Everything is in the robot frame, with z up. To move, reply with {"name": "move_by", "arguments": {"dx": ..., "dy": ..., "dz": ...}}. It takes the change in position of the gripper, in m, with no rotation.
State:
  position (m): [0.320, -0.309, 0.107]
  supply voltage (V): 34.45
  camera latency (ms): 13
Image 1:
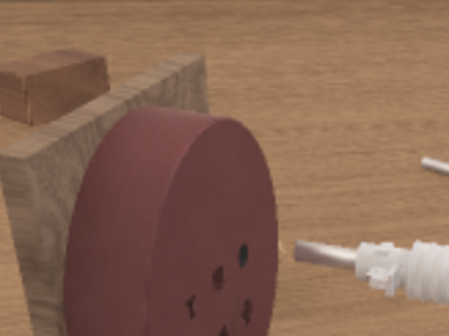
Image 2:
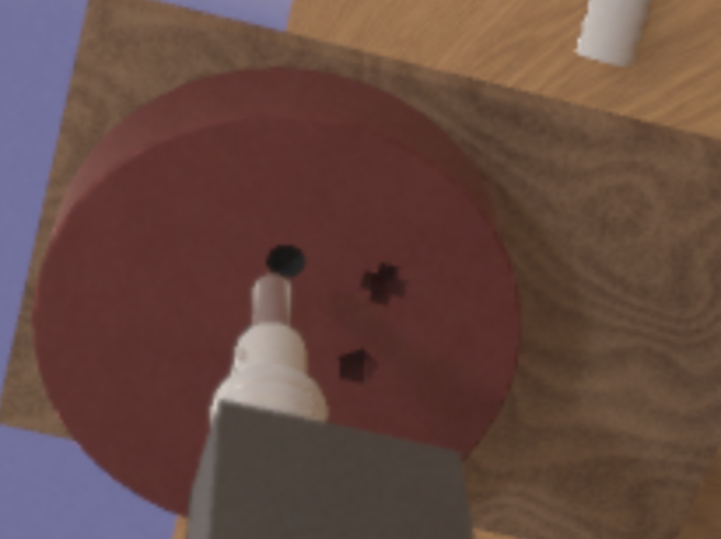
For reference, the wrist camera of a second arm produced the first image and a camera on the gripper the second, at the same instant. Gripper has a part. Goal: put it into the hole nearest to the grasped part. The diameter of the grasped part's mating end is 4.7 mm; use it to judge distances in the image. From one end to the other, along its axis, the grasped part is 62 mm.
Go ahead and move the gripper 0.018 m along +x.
{"name": "move_by", "arguments": {"dx": 0.018, "dy": 0.000, "dz": 0.000}}
